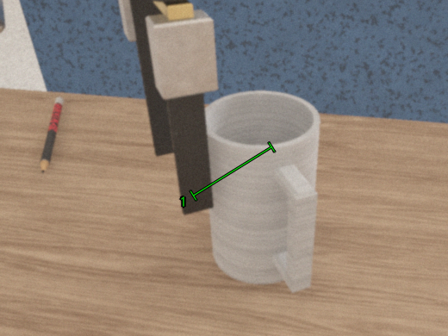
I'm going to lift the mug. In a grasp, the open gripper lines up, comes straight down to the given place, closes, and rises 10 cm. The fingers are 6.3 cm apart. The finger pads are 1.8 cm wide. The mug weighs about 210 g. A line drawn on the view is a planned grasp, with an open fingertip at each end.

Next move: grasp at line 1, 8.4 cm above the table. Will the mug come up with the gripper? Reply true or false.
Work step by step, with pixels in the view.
Open fingertips: [193, 195] and [271, 147]
Way in: clear.
The fingers overlap it by 2.0 cm from their tips.
Width at the pads: 0.7 cm
Once gripped, the pads press on it about 10° from head-on.
Weight: about 210 g
Center of mass: [265, 201], 2.9 cm horizontally from the middle of where it's gripped
The pads can hold that.
Answer: true
